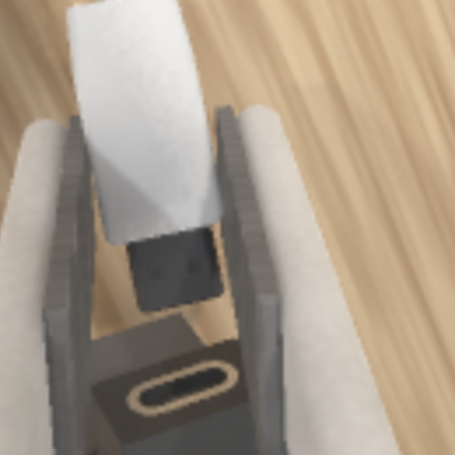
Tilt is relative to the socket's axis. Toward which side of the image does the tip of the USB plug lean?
Right
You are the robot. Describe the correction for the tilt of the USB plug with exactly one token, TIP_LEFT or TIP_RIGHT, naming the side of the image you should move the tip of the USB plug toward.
TIP_LEFT
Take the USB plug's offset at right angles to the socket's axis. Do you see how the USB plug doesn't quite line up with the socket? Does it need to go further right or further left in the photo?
It needs to go further left.
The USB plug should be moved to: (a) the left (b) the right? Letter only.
a
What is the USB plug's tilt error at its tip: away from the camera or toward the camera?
The tip is off by 11° toward the camera.
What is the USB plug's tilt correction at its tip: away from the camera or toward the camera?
The tip needs 11° away from the camera.
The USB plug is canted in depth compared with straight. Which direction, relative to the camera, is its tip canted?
Toward the camera
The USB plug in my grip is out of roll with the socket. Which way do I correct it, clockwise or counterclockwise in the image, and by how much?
Counterclockwise, by 20°.
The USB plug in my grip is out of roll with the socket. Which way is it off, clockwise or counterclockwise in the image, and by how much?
Clockwise, by 20°.
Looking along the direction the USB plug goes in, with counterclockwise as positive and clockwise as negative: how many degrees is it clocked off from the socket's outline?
-20°
